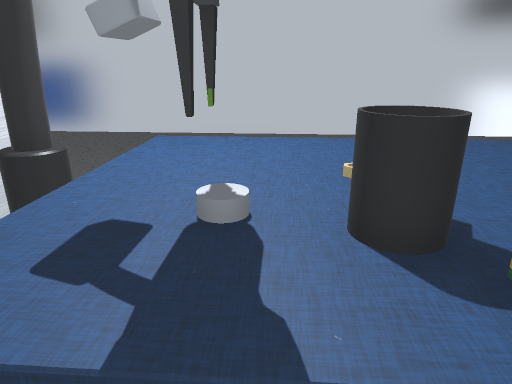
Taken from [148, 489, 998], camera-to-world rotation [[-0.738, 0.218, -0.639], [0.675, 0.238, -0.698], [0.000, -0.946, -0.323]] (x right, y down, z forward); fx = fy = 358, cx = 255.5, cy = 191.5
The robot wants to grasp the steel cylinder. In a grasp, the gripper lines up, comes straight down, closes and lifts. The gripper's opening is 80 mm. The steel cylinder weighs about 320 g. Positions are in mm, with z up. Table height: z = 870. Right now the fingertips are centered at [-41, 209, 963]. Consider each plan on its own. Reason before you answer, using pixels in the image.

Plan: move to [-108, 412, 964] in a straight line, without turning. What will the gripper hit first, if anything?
Path of the gripper's tip: [201, 110] to [471, 126]
Height above the table: 93 mm to 94 mm
After 153 mm, a finger hits the mug at [365, 106].
Answer: The mug

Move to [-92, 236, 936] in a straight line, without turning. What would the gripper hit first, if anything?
Path of the gripper's tip: [201, 110] to [262, 136]
Height above the table: 93 mm to 66 mm
Nothing is in the way.
Answer: Nothing
